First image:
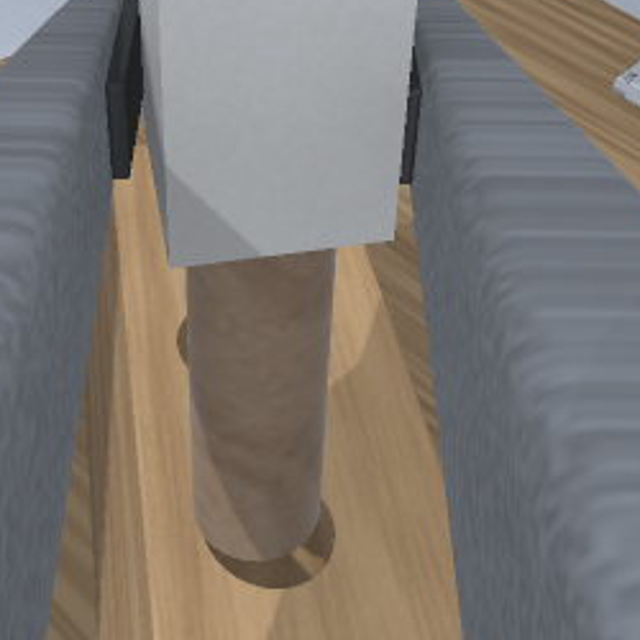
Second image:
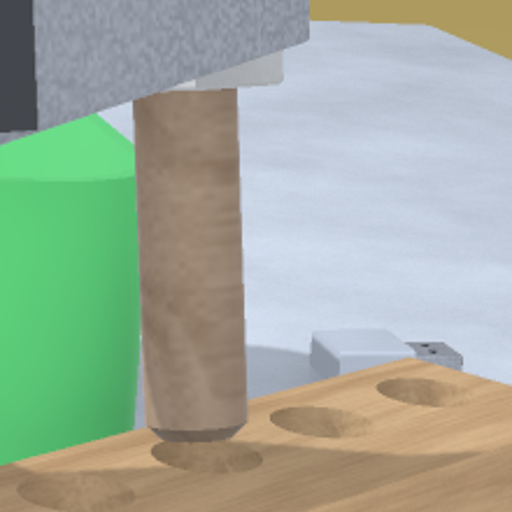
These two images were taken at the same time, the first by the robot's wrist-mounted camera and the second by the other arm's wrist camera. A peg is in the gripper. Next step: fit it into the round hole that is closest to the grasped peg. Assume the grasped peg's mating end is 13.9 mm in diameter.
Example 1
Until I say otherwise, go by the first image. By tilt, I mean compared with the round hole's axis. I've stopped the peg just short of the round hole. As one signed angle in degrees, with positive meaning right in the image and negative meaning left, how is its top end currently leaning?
-10°

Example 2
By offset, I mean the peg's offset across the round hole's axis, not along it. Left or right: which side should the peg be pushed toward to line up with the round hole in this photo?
right

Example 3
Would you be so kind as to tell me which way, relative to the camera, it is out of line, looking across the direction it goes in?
Toward the camera

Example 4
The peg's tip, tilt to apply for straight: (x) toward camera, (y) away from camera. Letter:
x
